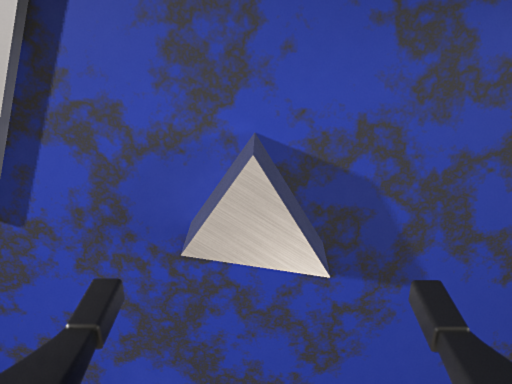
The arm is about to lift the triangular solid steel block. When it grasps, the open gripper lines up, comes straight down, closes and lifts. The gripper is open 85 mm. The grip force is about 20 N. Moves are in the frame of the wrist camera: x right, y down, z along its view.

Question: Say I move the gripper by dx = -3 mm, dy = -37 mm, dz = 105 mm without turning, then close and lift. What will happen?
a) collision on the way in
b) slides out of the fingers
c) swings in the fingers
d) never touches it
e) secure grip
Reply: b

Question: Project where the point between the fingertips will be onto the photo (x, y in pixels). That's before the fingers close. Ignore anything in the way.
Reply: [256, 177]

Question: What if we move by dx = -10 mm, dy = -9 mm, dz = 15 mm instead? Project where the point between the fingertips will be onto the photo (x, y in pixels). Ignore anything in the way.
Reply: [233, 251]

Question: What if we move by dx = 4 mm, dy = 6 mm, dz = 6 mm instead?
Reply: [278, 305]
